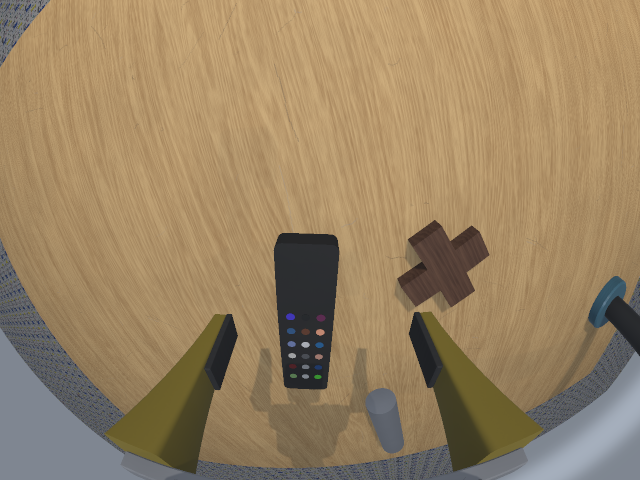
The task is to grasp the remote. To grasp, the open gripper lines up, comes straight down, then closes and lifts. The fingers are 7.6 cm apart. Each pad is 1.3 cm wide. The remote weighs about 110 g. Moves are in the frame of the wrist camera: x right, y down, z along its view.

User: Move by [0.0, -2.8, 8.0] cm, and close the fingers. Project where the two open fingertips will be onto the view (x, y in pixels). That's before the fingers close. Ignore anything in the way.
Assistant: [269, 252] and [375, 251]

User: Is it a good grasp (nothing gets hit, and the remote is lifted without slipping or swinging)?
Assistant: Yes

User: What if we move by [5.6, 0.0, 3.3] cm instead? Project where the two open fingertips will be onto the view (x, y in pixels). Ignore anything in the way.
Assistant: [356, 307] and [476, 298]

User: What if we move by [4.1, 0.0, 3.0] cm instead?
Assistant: [328, 309] and [458, 302]
